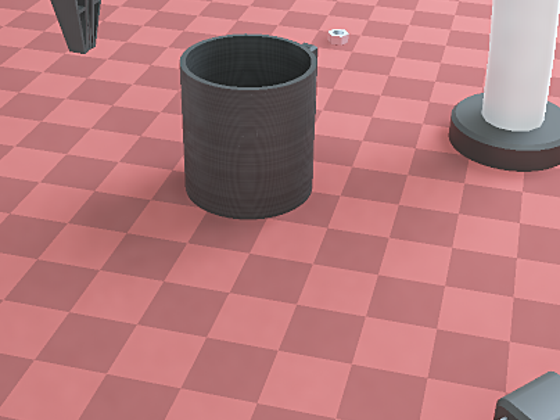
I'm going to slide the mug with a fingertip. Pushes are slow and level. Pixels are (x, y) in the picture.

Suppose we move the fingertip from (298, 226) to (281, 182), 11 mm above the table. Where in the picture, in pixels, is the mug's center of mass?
(254, 130)

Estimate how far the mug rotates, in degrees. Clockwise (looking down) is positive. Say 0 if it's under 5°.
-27
